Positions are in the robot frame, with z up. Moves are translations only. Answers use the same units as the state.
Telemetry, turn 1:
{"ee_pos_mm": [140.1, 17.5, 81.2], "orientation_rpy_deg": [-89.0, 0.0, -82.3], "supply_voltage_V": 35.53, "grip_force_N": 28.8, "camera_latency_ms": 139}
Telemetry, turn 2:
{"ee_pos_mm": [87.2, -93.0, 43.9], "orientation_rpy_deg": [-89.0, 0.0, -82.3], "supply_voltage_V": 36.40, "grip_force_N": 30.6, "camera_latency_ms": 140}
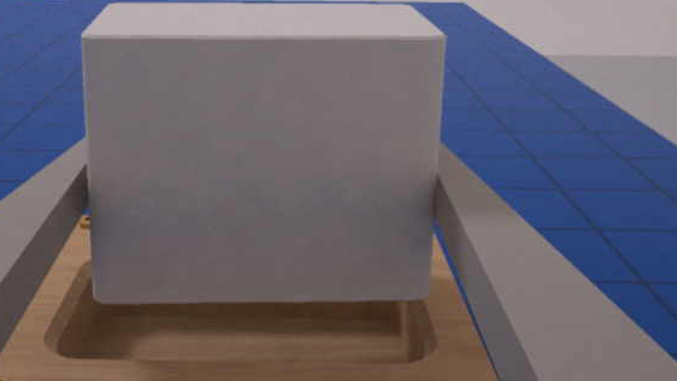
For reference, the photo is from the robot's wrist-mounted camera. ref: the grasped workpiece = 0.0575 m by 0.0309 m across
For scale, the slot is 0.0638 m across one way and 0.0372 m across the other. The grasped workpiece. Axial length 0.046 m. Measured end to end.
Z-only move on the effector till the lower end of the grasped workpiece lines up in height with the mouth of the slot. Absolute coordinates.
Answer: [87.2, -93.0, 35.9]

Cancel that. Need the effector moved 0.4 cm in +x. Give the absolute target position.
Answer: [91.2, -93.0, 43.9]

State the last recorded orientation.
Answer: [-89.0, 0.0, -82.3]
